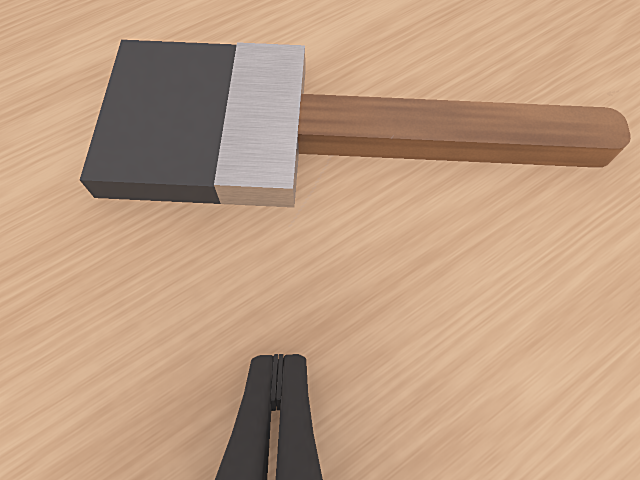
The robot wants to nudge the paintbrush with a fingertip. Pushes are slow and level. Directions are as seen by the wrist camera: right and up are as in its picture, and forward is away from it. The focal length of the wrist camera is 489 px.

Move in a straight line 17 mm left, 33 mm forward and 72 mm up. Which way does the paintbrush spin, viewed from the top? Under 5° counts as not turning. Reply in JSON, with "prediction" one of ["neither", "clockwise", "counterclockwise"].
{"prediction": "clockwise"}
